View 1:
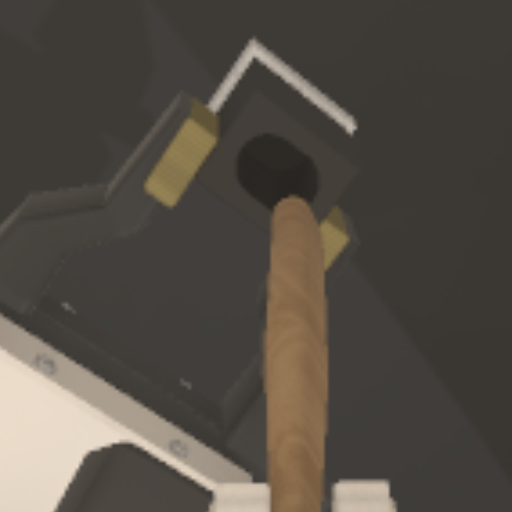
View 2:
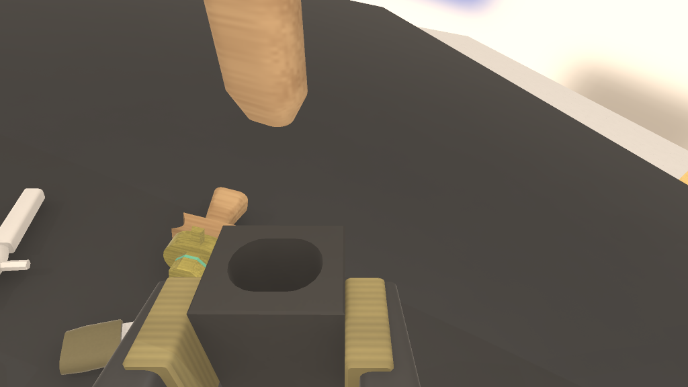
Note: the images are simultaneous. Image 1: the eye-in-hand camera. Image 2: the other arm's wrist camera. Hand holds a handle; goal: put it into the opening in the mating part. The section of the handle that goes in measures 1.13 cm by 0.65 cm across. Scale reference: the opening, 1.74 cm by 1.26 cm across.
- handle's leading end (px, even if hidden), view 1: [298, 219]
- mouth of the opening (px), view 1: [277, 175]
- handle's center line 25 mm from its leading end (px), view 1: [297, 276]
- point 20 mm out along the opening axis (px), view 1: [280, 203]
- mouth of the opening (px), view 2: [275, 262]
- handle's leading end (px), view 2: [270, 116]
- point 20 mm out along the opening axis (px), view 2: [259, 173]
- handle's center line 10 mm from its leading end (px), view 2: [258, 40]
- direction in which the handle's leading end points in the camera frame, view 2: [0.00, 0.74, 0.68]
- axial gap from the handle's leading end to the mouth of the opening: 0.029 m
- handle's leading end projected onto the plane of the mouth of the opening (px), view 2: [290, 257]
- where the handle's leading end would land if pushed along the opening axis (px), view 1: [292, 177]
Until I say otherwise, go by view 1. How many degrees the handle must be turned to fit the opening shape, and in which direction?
27.2° counterclockwise
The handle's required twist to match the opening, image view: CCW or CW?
CCW
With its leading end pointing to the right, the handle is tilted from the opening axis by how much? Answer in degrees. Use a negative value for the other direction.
2.6
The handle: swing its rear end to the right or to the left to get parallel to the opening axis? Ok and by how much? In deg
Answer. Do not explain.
2.6° right
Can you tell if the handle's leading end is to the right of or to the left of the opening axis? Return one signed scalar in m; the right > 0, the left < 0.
0.003
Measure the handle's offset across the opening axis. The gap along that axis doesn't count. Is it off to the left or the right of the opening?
right
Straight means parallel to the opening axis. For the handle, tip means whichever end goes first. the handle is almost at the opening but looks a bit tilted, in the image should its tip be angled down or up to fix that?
its tip should be angled down.
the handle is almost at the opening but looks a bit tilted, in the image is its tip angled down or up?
its tip is angled up.
